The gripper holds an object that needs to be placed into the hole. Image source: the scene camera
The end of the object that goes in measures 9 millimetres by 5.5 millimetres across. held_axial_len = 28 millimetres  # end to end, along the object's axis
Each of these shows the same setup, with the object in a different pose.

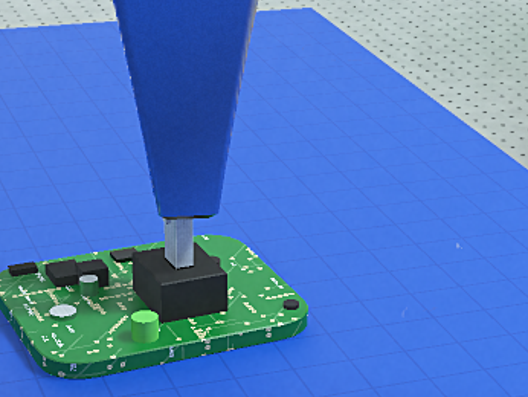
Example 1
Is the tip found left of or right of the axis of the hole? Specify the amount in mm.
0.0 mm
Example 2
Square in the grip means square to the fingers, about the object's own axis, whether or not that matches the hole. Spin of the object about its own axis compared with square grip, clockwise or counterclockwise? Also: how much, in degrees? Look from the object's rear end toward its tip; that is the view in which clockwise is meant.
counterclockwise, 16°
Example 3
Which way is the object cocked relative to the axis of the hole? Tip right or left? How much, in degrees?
0°
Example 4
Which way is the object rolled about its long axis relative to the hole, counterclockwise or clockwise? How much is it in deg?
0°
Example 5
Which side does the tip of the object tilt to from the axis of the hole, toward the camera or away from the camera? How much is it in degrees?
0°
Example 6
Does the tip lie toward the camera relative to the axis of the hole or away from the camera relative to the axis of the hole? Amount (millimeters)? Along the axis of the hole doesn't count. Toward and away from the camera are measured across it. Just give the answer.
0.0 mm
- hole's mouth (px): (179, 262)
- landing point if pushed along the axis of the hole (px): (179, 262)
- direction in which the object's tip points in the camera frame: [-0.04, 0.88, 0.47]

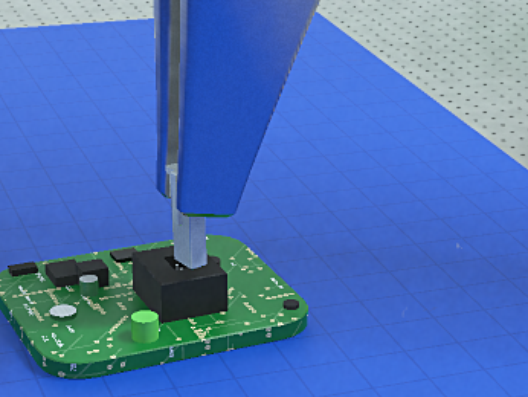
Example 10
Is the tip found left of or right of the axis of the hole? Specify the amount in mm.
right, 3.3 mm
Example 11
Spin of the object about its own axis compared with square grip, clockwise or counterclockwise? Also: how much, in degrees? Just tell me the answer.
counterclockwise, 12°
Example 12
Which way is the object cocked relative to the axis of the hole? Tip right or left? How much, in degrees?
right, 2°
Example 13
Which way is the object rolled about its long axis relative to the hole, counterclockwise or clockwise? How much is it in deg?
counterclockwise, 12°
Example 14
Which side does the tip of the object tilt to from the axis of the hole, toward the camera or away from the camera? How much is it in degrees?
away, 1°
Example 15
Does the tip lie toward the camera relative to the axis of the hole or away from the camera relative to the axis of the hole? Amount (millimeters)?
toward, 8.0 mm
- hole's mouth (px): (179, 262)
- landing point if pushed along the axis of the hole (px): (190, 273)
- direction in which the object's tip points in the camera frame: [-0.01, 0.87, 0.49]
